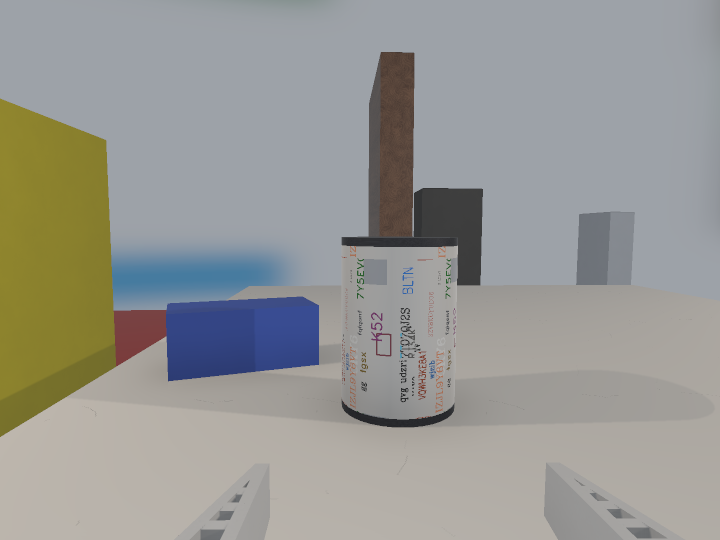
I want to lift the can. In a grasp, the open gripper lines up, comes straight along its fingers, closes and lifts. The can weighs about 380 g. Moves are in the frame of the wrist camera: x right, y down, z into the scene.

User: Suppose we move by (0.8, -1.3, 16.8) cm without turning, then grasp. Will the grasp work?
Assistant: Yes
